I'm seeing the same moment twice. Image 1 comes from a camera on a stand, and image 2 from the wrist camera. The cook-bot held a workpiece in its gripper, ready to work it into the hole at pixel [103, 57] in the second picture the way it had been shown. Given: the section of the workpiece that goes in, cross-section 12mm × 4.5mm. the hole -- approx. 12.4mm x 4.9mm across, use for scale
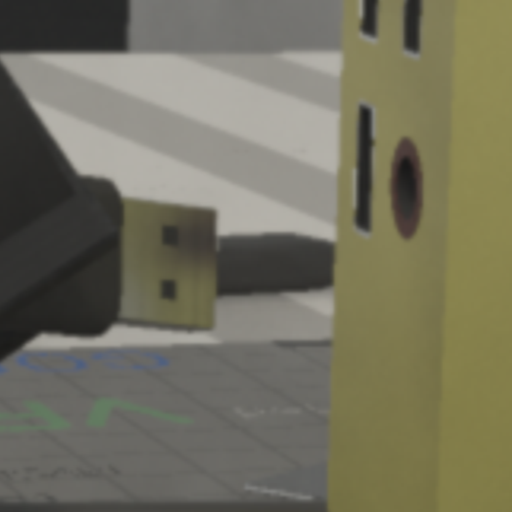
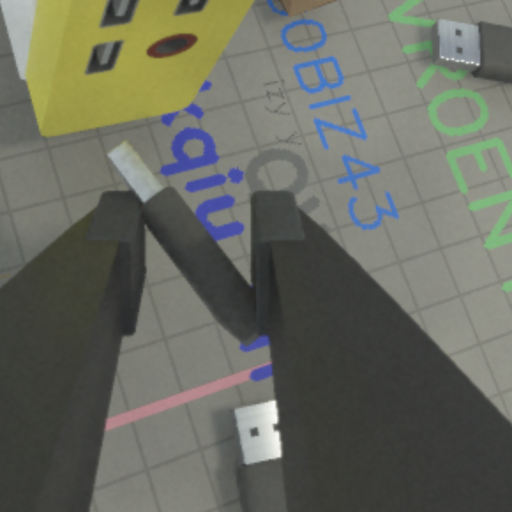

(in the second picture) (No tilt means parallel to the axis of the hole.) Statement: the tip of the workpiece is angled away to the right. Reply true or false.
false
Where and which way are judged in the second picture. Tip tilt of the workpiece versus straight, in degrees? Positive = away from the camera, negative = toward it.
+5°
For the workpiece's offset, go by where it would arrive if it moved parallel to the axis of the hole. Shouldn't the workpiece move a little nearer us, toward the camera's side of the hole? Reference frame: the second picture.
Yes
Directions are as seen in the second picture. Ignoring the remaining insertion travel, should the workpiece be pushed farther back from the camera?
No.
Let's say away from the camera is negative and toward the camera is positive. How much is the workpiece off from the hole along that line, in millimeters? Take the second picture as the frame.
-10 mm
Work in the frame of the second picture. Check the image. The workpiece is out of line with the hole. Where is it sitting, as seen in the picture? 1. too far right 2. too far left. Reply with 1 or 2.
2
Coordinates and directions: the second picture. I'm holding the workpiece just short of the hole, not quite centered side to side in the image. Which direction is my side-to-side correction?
Rightward.
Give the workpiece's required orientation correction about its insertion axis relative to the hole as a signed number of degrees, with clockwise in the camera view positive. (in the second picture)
16°
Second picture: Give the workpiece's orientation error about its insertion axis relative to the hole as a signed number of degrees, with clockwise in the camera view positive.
-16°
